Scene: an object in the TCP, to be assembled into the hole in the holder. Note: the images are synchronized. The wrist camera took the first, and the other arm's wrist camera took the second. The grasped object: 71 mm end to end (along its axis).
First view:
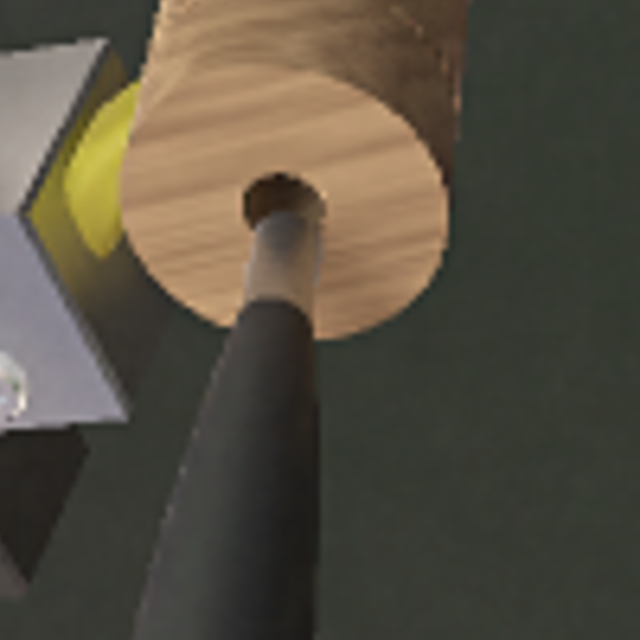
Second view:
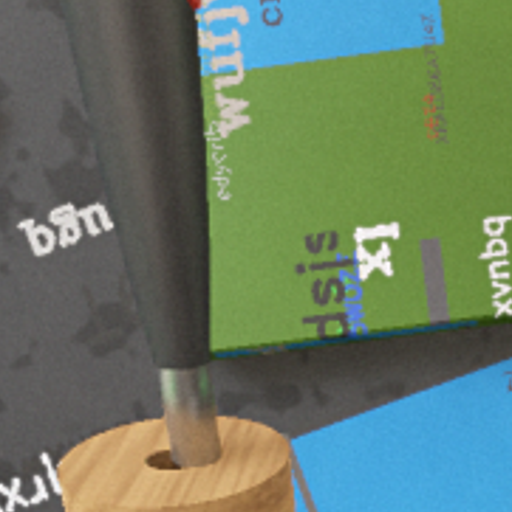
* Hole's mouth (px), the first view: (284, 210)
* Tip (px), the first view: (288, 240)
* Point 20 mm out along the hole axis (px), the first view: (242, 461)
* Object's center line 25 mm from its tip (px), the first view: (237, 564)
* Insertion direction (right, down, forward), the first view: [0.00, -0.74, 0.68]
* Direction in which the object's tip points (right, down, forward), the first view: [0.00, -0.74, 0.68]
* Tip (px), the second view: (197, 458)
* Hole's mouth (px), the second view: (175, 457)
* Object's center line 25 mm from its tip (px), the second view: (142, 94)
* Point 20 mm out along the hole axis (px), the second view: (130, 179)
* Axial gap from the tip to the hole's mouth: 0 mm
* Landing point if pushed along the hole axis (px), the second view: (197, 459)
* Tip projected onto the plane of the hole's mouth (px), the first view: (288, 238)
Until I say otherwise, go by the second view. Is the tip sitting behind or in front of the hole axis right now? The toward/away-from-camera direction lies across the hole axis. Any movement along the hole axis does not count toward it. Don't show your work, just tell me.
In front
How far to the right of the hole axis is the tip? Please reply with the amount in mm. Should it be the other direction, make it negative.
2
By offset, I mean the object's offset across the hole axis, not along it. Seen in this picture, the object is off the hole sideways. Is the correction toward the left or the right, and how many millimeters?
Toward the left, 2 mm
